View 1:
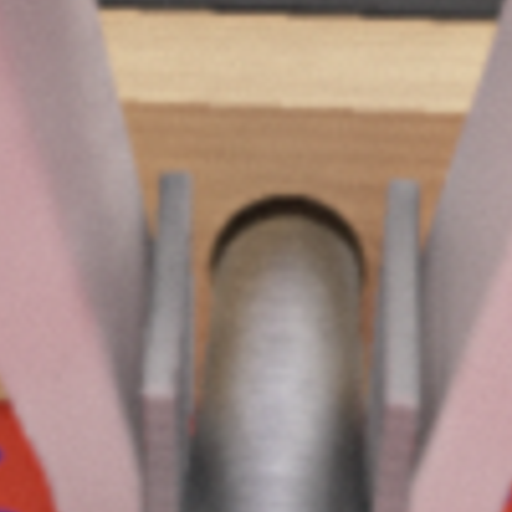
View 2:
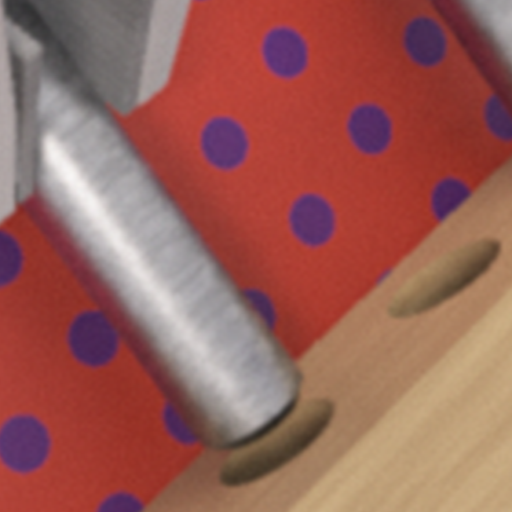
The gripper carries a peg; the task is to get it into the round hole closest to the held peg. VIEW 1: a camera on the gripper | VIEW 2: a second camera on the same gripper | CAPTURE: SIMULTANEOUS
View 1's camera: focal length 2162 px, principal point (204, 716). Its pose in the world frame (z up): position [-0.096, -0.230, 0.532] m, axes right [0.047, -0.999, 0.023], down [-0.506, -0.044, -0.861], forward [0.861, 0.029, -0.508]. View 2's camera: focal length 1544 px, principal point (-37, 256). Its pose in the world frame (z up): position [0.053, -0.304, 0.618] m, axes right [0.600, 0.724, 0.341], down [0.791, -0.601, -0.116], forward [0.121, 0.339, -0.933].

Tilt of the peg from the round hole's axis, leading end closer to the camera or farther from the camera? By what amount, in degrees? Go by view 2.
0°

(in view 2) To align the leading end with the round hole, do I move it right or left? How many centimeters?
0.0 cm
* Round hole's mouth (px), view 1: (286, 271)
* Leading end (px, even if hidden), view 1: (287, 281)
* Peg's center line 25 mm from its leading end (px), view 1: (282, 376)
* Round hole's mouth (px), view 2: (276, 441)
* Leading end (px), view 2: (260, 421)
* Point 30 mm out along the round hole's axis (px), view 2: (123, 236)
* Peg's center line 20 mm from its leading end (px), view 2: (159, 284)
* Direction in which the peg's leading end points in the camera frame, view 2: [0.60, 0.79, 0.12]
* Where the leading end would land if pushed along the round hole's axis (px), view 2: (275, 442)
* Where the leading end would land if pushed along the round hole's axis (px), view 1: (288, 271)

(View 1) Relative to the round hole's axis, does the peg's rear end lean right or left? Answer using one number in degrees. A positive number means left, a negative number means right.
0

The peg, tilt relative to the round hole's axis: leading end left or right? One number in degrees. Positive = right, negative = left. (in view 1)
0
